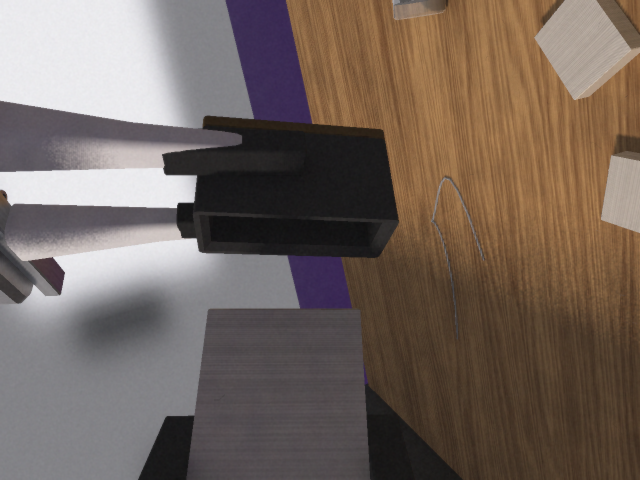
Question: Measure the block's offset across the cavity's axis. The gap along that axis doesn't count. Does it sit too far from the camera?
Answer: Yes.
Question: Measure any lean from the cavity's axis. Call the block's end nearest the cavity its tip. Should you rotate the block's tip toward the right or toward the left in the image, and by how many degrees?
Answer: Toward the left, 3°
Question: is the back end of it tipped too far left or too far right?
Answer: left
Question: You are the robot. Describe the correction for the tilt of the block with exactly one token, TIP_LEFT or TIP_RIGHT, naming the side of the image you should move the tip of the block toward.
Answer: TIP_LEFT
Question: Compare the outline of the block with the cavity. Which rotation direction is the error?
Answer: Counterclockwise
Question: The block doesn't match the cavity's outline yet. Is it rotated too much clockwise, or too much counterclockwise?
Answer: It's rotated too much counterclockwise.
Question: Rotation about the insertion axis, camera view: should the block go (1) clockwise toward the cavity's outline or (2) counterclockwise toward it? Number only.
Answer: 1
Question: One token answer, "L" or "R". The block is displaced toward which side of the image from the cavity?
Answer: L
